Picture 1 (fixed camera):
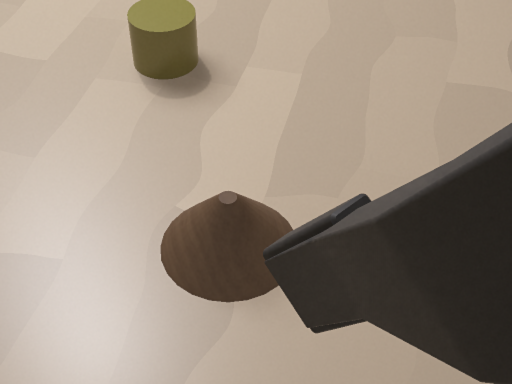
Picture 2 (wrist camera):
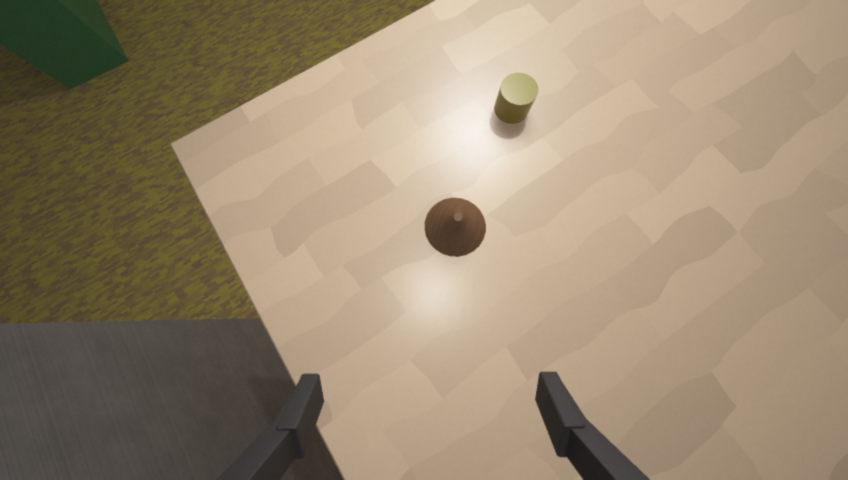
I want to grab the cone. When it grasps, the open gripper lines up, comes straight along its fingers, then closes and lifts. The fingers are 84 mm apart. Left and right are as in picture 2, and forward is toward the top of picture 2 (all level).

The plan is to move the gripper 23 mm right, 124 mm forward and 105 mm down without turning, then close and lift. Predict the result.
The fingers miss it, and close on air.

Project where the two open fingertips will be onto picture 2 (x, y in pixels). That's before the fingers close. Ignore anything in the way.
(405, 193) and (508, 192)
